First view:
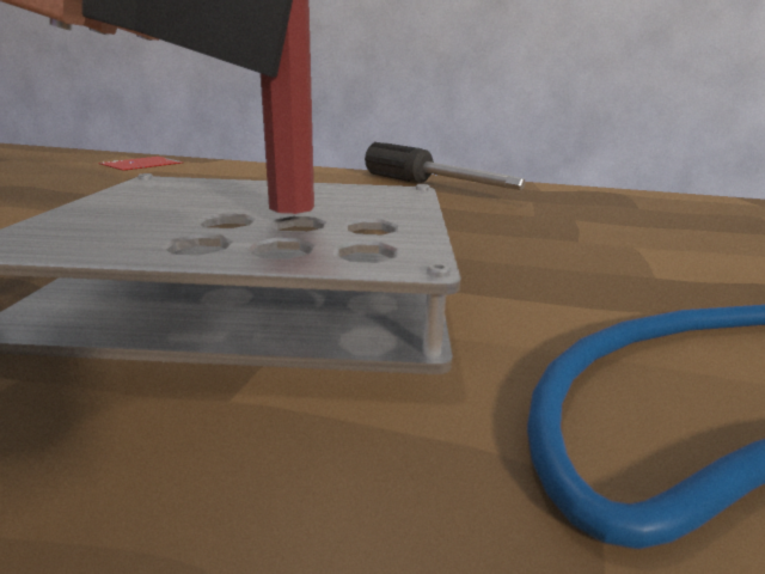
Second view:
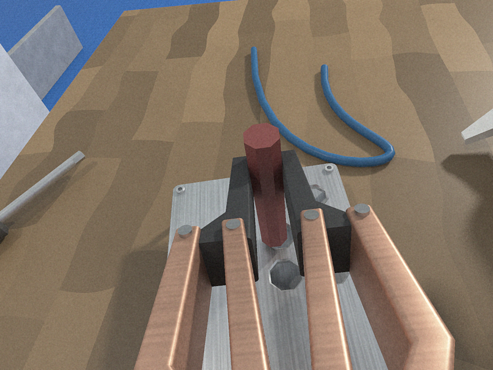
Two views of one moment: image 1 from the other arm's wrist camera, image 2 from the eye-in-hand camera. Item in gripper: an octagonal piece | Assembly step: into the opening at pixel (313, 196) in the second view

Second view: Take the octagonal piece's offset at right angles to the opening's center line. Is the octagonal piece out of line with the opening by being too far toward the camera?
Yes
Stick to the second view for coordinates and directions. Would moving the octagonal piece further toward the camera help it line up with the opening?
No
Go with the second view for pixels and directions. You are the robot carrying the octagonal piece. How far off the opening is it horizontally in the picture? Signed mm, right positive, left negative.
-23.0 mm
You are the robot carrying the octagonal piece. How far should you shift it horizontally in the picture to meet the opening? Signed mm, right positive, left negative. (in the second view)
+23.0 mm
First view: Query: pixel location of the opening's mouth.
(365, 251)
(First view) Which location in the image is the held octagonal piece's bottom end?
(292, 207)
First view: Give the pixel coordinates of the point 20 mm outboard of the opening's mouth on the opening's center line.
(367, 179)
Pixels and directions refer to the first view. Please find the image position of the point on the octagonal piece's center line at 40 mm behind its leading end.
(285, 74)
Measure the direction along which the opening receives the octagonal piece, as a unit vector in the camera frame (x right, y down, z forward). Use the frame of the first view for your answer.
[-0.03, 0.91, 0.41]
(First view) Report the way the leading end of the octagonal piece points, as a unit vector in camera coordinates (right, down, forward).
[-0.03, 0.91, 0.41]
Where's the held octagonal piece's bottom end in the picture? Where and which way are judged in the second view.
(274, 235)
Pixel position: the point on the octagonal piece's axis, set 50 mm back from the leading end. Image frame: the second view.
(266, 175)
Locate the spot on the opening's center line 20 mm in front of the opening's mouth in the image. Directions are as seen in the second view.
(313, 174)
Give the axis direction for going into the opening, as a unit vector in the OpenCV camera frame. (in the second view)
[0.13, 0.63, 0.76]
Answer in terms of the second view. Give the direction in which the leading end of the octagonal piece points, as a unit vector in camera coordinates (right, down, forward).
[0.13, 0.63, 0.76]
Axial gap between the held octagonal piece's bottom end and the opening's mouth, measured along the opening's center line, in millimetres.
4.4 mm
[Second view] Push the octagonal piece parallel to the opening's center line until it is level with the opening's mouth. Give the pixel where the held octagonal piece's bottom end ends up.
(274, 239)
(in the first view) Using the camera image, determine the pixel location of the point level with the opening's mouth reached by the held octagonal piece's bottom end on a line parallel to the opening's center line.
(292, 220)
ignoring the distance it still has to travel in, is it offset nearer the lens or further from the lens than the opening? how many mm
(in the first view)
further from the lens, 30.2 mm
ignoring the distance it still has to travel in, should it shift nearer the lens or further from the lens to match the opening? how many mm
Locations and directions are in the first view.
nearer the lens, 30.2 mm
